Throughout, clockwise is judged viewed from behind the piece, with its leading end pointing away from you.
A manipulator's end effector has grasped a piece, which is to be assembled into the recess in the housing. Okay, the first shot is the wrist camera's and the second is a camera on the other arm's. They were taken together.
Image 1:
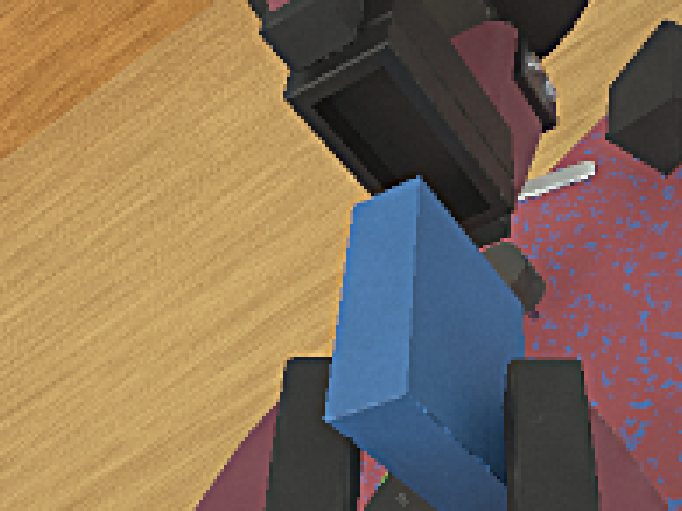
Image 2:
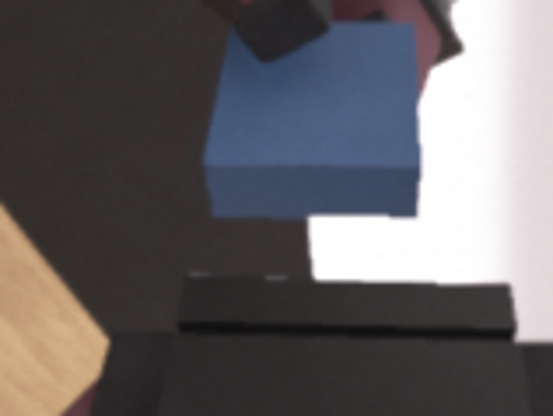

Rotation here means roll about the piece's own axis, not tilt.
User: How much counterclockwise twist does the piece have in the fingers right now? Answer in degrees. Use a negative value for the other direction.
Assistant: 31
